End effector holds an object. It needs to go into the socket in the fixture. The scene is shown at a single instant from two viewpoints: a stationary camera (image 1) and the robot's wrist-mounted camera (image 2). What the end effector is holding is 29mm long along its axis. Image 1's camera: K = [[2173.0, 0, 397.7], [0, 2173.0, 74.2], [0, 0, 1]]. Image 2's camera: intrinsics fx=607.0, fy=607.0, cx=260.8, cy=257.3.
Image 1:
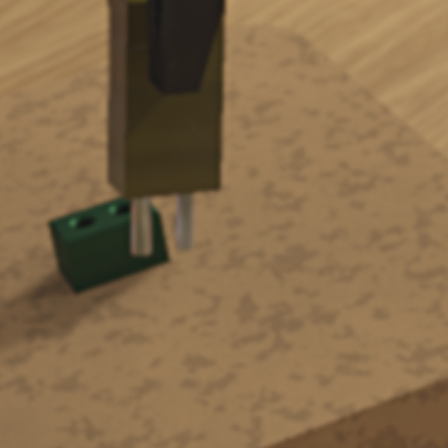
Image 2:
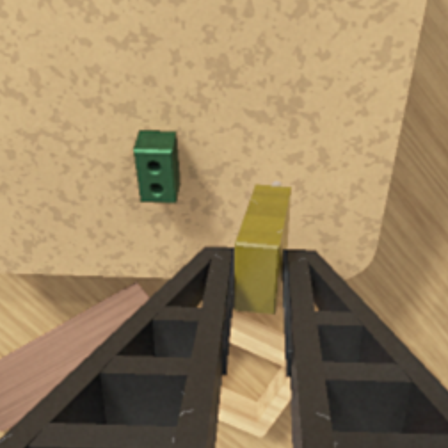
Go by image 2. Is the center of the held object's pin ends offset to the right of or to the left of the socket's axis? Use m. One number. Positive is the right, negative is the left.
0.023

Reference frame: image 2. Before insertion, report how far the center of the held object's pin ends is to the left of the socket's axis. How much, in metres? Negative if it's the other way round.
-0.023

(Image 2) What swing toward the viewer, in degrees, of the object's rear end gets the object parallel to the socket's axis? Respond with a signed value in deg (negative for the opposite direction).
-12.9

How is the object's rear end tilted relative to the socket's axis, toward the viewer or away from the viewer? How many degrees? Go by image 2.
12.9° toward
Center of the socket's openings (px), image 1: (103, 215)
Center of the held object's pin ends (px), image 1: (162, 250)
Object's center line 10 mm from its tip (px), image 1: (164, 163)
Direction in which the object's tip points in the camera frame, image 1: [-0.04, 0.97, 0.25]
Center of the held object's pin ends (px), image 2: (276, 199)
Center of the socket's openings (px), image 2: (155, 178)
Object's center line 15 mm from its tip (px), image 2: (266, 235)
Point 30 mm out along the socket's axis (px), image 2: (126, 292)
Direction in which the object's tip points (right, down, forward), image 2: [0.12, -0.47, 0.87]
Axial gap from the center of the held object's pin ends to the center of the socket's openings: 0.006 m
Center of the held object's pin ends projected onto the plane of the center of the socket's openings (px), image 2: (276, 180)
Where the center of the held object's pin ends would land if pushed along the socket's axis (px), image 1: (171, 295)
